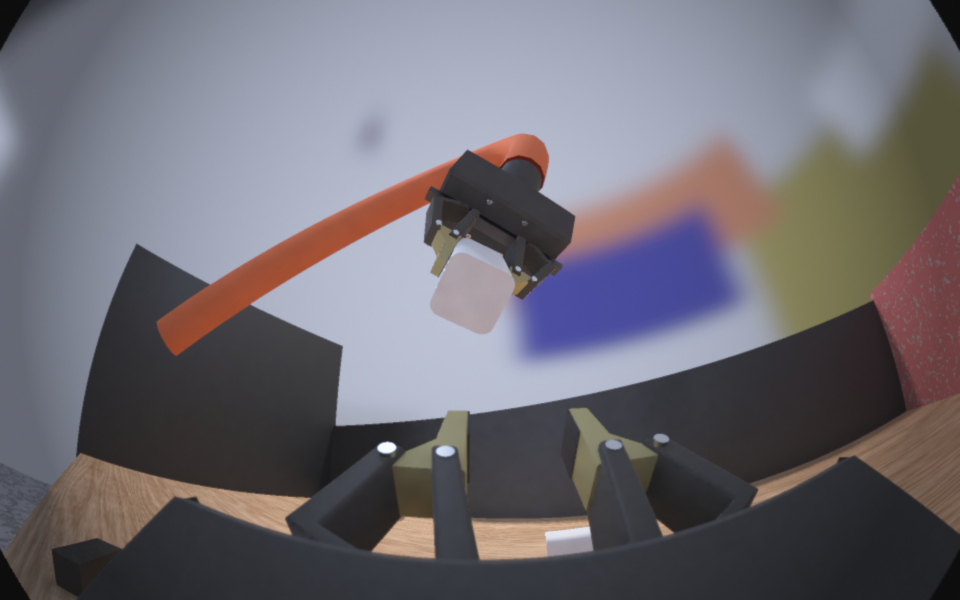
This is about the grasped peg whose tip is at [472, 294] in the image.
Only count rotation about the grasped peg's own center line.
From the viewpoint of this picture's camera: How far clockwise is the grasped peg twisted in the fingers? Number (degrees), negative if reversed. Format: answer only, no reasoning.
-4

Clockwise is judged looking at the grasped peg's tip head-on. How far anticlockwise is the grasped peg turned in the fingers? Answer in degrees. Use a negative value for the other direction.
4
